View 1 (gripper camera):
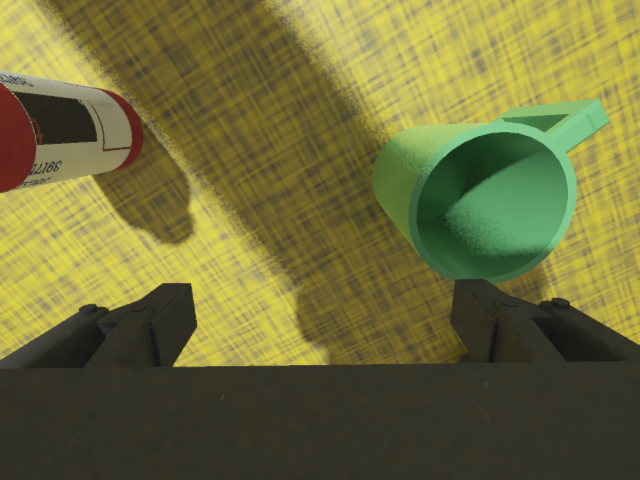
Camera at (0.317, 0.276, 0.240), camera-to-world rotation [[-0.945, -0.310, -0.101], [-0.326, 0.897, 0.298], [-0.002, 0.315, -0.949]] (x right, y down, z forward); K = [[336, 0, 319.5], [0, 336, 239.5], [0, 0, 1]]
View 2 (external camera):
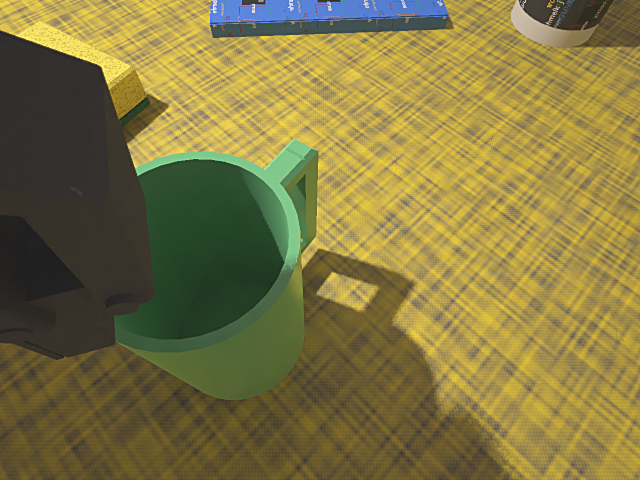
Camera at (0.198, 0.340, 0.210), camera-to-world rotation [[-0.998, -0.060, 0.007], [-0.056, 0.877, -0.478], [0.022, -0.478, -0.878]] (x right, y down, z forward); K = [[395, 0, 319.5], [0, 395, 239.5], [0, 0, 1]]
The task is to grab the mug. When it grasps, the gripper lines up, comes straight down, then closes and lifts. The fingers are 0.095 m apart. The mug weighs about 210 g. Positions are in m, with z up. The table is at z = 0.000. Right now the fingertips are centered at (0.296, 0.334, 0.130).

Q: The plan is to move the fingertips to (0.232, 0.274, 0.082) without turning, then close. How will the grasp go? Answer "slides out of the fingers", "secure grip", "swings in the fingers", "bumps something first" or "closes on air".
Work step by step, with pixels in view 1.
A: Open fingertips: (390, 187) and (593, 184)
Their height above the table: 0.082 m
Way in: clear.
The fingers overlap it by 0.021 m from their tips.
Width at the pads: 0.069 m
Once gripped, the pads press on it head-on.
Weight: about 210 g
Center of mass: (453, 180), 0.006 m horizontally from the middle of where it's gripped
The pads can hold that.
Answer: secure grip

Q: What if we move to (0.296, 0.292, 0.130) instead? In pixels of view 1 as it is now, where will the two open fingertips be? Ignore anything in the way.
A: (222, 198) and (508, 193)

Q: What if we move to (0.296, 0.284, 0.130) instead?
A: (227, 175) and (520, 171)

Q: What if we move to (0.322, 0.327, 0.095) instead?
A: (170, 237) and (379, 234)

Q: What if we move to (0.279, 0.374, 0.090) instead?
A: (237, 341) and (418, 338)

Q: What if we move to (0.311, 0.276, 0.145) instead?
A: (166, 139) and (518, 133)

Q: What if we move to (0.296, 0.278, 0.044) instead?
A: (270, 144) and (439, 142)

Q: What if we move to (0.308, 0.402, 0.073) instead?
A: (184, 347) and (346, 345)

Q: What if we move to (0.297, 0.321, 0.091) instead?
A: (228, 240) and (432, 237)
